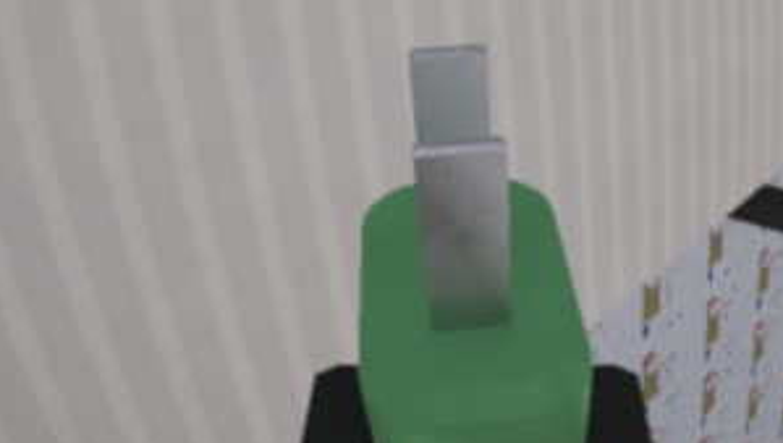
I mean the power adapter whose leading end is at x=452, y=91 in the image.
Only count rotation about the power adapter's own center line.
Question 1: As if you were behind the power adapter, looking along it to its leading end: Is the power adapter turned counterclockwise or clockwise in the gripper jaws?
clockwise

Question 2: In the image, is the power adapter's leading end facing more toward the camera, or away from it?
toward

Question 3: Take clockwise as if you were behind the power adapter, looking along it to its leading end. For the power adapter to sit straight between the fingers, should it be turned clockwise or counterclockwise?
counterclockwise

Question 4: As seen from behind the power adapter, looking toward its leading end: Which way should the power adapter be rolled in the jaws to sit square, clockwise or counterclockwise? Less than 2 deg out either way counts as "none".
counterclockwise

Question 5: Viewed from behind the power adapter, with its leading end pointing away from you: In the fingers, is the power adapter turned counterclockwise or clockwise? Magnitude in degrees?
clockwise, 5 deg
